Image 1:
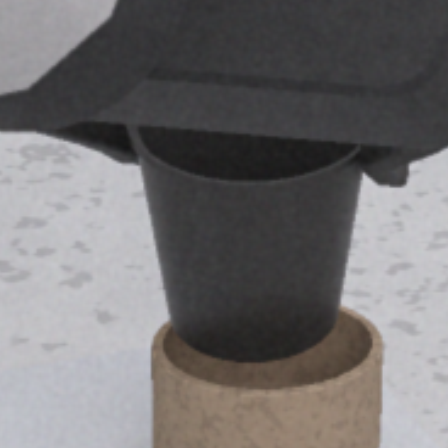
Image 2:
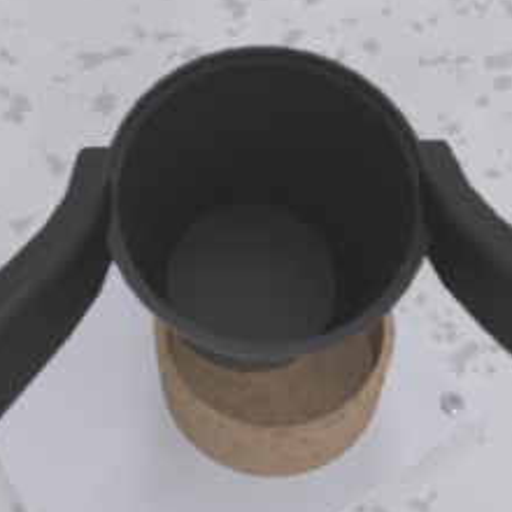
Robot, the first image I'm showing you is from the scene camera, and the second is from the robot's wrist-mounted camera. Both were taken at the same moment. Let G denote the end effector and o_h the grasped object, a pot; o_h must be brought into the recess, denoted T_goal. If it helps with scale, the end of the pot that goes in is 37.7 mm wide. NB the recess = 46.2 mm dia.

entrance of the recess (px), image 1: (268, 341)
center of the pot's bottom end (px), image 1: (254, 310)
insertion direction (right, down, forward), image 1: [-0.06, 0.94, 0.32]
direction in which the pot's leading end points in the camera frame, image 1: [-0.08, 0.85, 0.52]
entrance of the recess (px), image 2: (274, 321)
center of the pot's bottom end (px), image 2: (250, 283)
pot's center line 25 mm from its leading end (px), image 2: (257, 246)
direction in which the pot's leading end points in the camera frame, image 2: [-0.03, 0.37, 0.93]
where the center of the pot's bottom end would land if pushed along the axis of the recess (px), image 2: (250, 292)
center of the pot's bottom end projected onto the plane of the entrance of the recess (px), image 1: (254, 326)

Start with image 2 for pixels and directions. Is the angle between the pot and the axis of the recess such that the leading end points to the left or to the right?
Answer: left

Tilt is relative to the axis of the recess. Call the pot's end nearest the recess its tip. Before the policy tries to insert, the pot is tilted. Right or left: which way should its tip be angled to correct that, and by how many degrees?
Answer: Right, 3 degrees

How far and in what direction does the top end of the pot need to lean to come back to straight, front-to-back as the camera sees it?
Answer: 12° away from the camera

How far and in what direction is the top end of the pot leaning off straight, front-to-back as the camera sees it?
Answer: 12° toward the camera

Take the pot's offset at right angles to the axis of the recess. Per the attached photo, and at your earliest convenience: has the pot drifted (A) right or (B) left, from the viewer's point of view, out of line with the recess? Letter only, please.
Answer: B

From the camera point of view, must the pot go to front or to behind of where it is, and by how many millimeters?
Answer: To front, 6.4 mm

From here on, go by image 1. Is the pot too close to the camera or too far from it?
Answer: Too far

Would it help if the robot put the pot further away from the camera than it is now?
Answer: No

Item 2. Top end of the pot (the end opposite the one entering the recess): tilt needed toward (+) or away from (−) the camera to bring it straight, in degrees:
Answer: -12°

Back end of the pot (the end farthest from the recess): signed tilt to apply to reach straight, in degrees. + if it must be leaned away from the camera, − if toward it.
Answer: 12°
